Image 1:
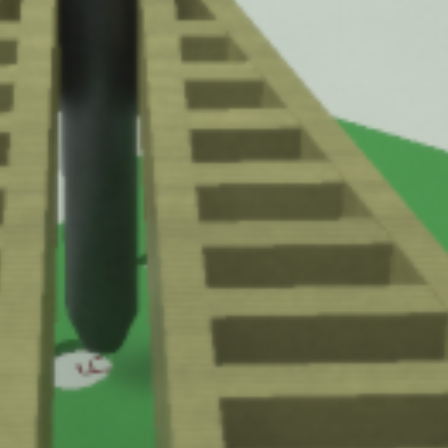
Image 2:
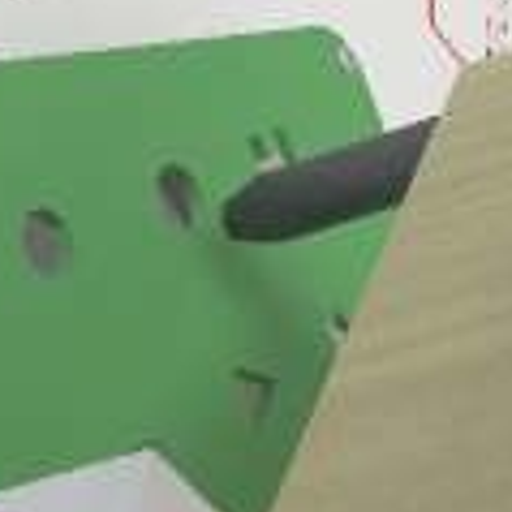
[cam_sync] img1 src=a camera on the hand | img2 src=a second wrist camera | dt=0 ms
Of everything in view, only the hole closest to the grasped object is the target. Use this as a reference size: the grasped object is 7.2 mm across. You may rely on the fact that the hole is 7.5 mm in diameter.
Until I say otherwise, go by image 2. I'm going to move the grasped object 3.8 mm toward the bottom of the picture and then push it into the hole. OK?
Not yet. That move goes the wrong way. Tilt the grasped object's tail end 2.6° toward the top of the picture and 3.6° nearer to the camera, pivoting on its tip. Move the grasped object 3.8 mm toward the top of the picture. Then guide it straight in.
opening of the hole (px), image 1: (75, 363)
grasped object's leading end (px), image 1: (102, 341)
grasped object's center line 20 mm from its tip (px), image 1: (100, 174)
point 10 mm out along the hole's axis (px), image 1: (66, 286)
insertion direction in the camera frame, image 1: [0.07, 0.87, 0.49]
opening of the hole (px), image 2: (182, 199)
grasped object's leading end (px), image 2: (232, 221)
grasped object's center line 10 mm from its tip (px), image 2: (321, 192)
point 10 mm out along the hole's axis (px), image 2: (265, 167)
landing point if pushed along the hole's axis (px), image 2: (196, 234)
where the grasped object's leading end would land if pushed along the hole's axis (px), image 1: (106, 374)

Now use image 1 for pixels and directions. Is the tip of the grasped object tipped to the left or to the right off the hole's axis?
left
